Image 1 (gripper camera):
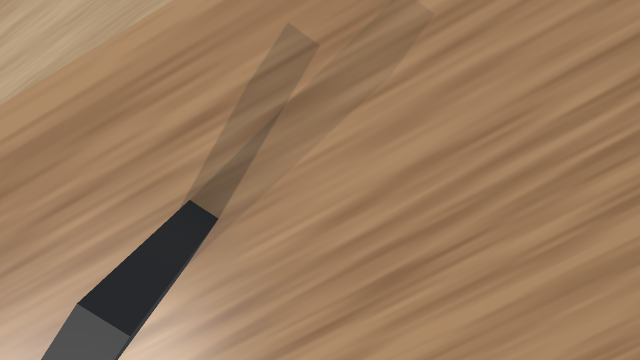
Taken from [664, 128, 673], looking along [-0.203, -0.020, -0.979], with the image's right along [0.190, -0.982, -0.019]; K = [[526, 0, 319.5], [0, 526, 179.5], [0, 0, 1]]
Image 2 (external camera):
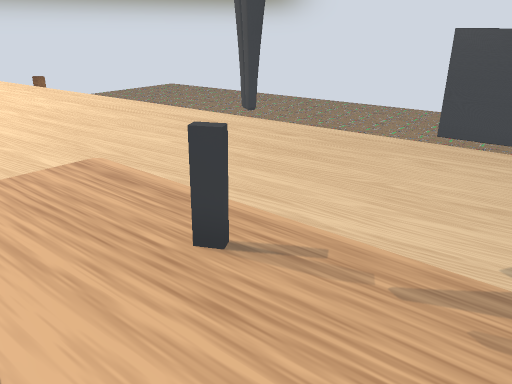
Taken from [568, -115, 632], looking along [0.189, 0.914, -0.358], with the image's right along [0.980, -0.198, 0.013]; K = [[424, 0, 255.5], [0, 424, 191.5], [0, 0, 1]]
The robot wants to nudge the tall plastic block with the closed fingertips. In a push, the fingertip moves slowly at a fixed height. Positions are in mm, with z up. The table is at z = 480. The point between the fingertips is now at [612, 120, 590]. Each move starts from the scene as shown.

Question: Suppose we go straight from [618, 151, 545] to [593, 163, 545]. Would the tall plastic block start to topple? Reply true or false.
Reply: true

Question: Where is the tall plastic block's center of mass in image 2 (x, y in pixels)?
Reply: [209, 187]

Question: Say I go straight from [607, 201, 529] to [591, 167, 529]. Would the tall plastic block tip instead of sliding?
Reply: Yes
